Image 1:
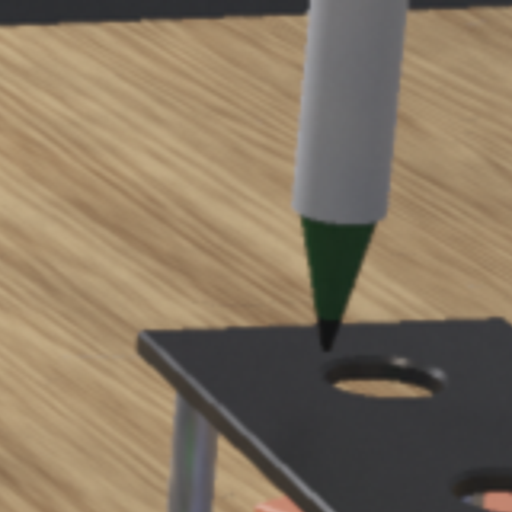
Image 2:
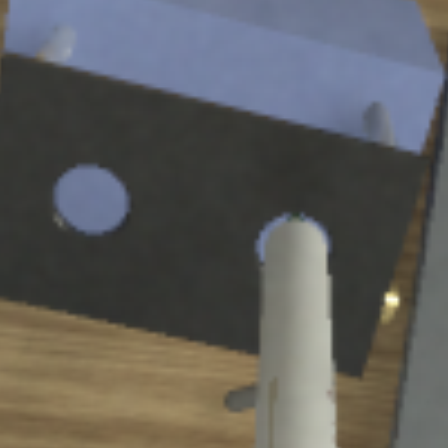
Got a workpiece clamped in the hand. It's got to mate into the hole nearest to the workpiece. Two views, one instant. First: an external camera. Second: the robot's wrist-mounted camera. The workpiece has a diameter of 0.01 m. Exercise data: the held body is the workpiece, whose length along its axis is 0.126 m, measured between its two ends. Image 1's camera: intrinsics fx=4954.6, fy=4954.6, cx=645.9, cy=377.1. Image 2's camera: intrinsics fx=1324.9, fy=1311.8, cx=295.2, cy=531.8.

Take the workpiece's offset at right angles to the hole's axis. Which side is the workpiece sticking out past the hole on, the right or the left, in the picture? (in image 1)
left

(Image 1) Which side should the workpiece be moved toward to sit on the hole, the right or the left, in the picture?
right

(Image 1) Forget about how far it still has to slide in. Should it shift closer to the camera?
No

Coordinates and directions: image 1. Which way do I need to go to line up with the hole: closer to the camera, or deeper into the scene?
Deeper into the scene.
